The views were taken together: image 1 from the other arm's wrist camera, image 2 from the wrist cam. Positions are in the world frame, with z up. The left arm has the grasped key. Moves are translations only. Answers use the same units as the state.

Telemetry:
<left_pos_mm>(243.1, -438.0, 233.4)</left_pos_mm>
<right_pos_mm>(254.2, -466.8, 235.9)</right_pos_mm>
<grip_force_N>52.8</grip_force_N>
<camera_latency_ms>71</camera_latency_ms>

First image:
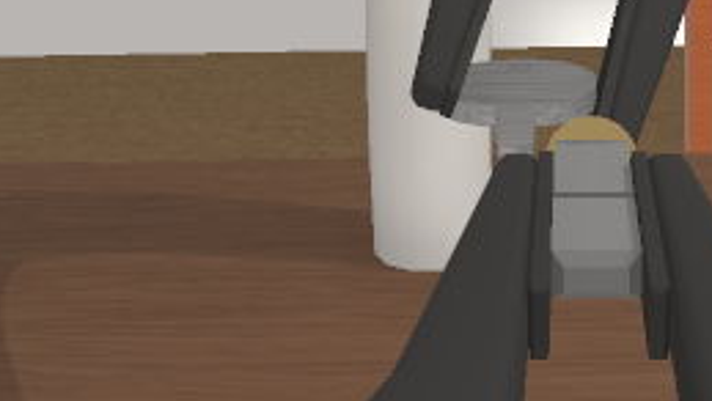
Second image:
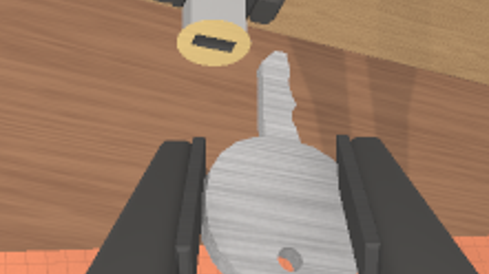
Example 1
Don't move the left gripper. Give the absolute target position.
(243.1, -438.0, 233.4)
